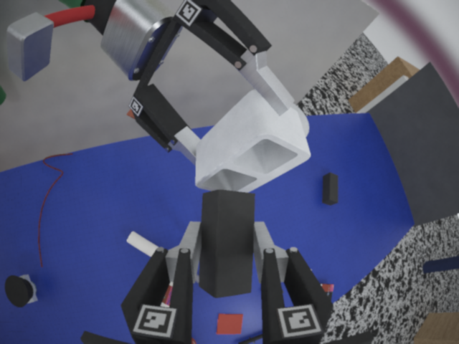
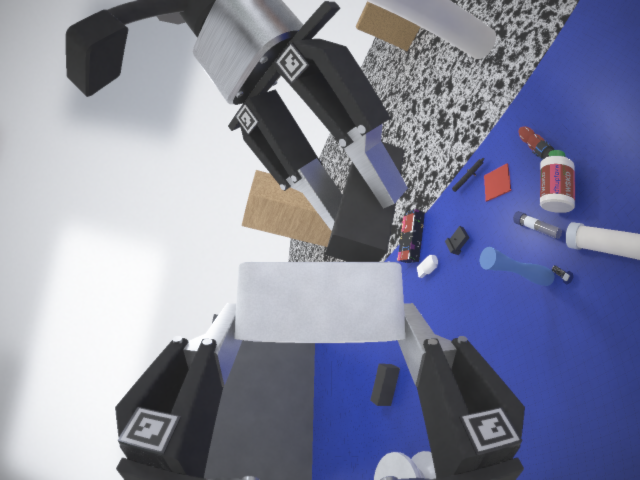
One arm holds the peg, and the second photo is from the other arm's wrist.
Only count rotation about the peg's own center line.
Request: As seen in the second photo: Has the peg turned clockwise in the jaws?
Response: no
